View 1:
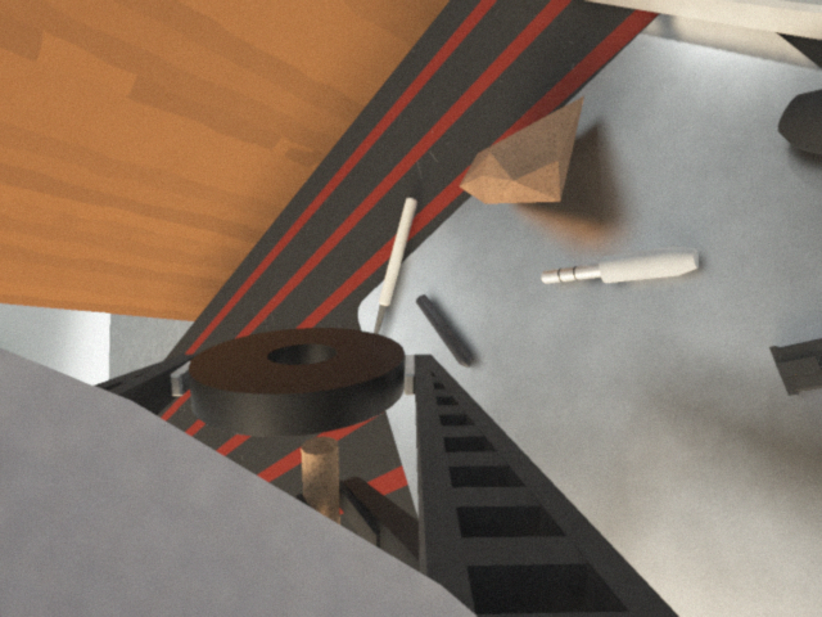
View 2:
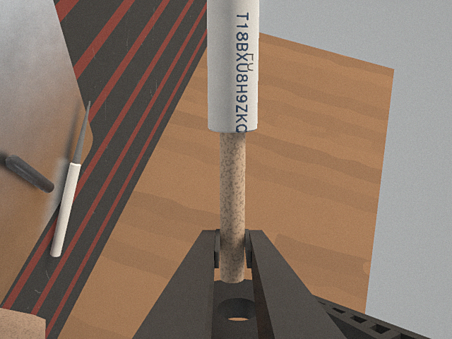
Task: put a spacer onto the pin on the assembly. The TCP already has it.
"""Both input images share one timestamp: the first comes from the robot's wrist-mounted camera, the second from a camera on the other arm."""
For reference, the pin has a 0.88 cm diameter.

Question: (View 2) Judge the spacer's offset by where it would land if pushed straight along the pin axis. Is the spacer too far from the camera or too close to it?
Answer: Too far from the camera, by 2.8 mm.
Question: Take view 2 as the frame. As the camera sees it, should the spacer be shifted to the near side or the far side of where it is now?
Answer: the near side
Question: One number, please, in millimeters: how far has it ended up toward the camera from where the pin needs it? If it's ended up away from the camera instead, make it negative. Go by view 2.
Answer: -2.8 mm
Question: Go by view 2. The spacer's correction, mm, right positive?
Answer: -2.4 mm
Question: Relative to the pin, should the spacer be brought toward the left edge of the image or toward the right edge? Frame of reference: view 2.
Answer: It should be brought toward the left edge.
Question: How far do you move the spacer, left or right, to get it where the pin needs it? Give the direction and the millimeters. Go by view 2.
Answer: 2.4 mm left
